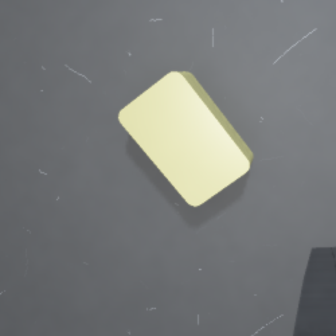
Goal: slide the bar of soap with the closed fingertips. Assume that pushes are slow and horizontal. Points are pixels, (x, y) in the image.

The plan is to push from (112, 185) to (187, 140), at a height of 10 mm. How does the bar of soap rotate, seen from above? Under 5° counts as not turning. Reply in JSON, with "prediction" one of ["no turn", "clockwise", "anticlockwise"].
{"prediction": "no turn"}

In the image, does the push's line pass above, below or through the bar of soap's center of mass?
Through it

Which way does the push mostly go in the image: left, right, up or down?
right
